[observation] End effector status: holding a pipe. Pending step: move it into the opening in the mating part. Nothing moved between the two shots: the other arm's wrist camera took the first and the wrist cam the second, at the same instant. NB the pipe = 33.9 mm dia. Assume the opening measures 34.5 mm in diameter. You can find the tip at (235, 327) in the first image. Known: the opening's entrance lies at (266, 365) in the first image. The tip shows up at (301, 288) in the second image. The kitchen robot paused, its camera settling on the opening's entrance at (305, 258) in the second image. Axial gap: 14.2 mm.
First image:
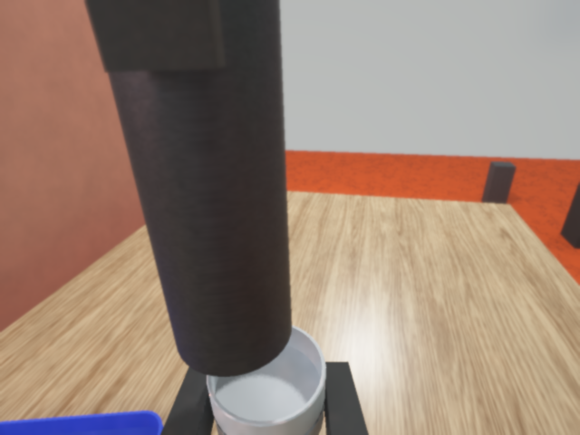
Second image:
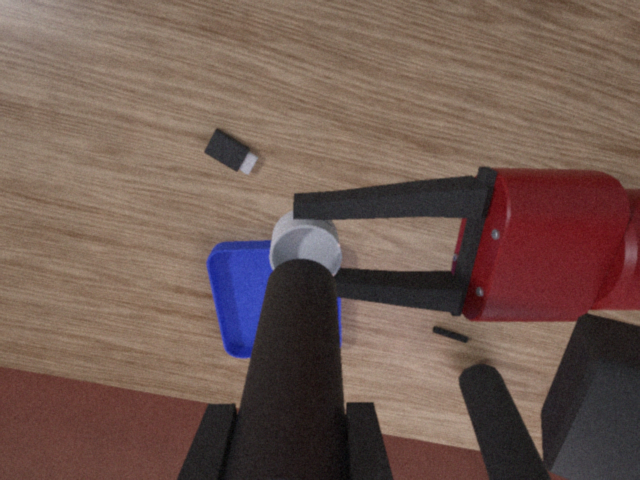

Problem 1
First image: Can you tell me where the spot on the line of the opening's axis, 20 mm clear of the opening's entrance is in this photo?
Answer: (262, 318)
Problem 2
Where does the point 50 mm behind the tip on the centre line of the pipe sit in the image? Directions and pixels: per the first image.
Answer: (212, 165)
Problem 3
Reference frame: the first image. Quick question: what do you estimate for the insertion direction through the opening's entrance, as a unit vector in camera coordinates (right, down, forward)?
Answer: [0.02, 0.87, 0.48]
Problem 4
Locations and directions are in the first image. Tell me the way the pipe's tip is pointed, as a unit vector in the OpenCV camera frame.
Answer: [0.03, 0.89, 0.45]
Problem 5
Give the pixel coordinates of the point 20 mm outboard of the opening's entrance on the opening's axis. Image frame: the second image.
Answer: (306, 279)
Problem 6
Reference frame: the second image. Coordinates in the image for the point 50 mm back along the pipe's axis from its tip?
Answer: (295, 367)
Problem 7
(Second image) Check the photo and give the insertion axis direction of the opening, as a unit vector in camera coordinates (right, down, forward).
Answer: [-0.05, -0.46, 0.89]
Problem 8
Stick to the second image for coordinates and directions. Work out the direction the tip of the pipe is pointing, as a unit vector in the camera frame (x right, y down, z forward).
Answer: [0.00, -0.46, 0.89]
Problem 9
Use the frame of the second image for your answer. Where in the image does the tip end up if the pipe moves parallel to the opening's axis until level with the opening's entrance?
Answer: (301, 272)
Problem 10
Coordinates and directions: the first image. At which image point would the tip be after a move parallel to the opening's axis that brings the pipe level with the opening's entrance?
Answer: (239, 359)
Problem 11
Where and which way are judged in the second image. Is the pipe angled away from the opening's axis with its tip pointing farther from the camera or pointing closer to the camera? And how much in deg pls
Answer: Closer, 0.5°
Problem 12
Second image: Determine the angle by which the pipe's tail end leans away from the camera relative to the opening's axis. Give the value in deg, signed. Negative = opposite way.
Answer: 0.5
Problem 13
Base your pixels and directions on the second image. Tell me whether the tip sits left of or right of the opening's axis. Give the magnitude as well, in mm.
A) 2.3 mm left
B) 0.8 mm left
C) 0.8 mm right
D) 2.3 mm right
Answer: A
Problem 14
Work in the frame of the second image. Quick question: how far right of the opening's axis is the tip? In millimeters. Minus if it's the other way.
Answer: -2.3
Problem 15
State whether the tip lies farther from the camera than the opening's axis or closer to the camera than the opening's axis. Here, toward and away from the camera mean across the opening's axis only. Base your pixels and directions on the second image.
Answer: Farther
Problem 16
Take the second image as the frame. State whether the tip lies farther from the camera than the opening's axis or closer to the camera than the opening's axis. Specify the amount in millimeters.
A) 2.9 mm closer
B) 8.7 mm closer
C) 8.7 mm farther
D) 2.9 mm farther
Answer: C
